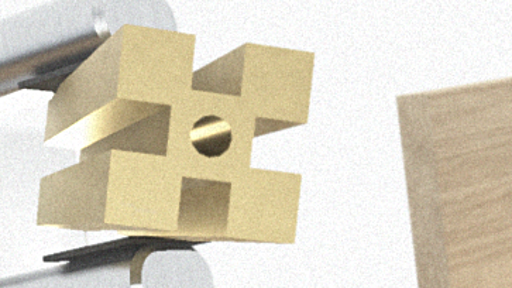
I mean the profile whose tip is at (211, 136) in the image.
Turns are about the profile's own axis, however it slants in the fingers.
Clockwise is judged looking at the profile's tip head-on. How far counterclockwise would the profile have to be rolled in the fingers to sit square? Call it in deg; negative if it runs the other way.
12.8

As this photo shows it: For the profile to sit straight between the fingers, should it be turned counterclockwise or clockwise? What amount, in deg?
12.8 deg counterclockwise

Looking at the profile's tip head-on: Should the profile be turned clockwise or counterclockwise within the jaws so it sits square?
Counterclockwise
